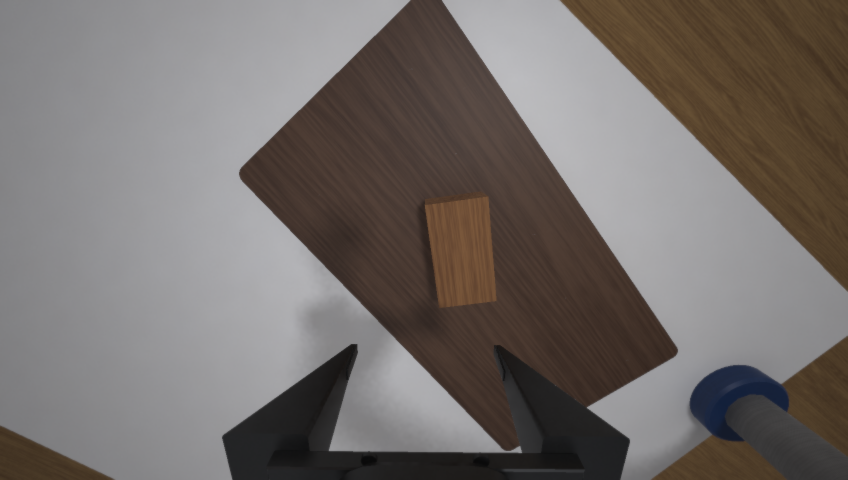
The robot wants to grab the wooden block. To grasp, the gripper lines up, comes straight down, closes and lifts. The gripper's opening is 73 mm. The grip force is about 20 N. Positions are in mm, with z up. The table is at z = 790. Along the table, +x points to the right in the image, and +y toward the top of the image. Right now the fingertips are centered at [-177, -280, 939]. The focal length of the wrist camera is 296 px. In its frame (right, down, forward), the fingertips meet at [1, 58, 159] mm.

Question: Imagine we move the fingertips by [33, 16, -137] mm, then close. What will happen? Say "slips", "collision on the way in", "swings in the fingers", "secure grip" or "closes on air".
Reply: secure grip
